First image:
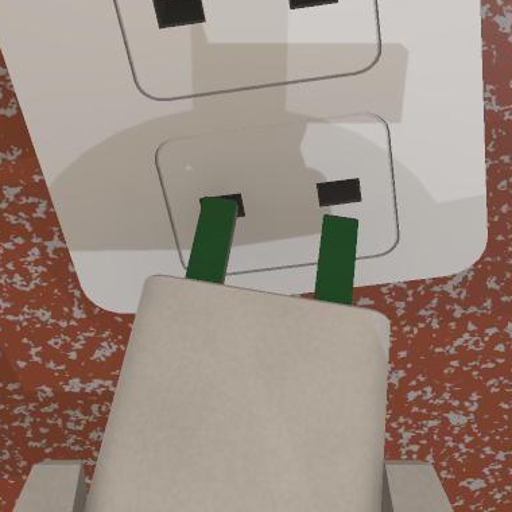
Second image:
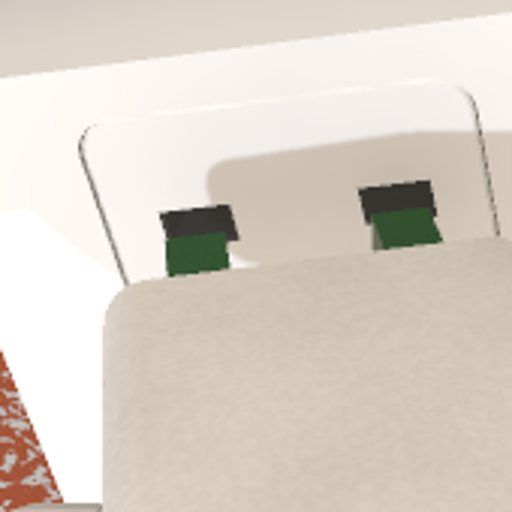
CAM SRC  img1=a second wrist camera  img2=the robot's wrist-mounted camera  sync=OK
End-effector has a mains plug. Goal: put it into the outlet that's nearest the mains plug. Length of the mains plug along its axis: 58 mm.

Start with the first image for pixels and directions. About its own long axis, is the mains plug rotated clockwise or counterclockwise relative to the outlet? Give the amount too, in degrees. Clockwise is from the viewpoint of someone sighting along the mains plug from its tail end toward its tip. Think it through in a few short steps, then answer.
Across its tip, its midline runs from (204, 199) to (358, 222)
Matched to the outlet, that would run from (206, 206) to (358, 216)
So it's rolled about 9° clockwise
Answer: 9 degrees clockwise
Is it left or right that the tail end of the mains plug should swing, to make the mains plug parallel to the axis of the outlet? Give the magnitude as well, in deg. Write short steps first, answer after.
Tip at (280, 211)
30 mm back along its center line: (253, 382)
If it were straight, that would be at (290, 348)
The difference has a component of 40.9 px left
At about 6.51 px/mm, that's 40.9 / 6.51 = 6.3 mm
Its tail end leans asin(6.3 / 30) = 12° that way, so its tip points right
Answer: 12 degrees right
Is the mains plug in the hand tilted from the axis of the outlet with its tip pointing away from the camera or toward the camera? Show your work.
If it were straight, the mains plug would be seen about 41° from end-on
It's seen about 62° from end-on
Its tail end leans 62 - 41 = 21° away from the camera, so its tip points toward the camera
Answer: Toward
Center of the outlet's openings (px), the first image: (280, 200)
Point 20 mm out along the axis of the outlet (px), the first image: (286, 281)
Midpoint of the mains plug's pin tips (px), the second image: (298, 238)
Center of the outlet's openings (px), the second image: (298, 214)
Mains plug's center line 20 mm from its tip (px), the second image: (325, 342)
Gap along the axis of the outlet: 3.1 mm
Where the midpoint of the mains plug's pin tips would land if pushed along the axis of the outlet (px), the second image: (300, 215)
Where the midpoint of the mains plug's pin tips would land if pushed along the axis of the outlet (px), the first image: (279, 199)
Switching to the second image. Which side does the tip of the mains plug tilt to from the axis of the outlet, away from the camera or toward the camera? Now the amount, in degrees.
22 degrees away
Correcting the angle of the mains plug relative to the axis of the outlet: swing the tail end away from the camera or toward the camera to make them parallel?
Away
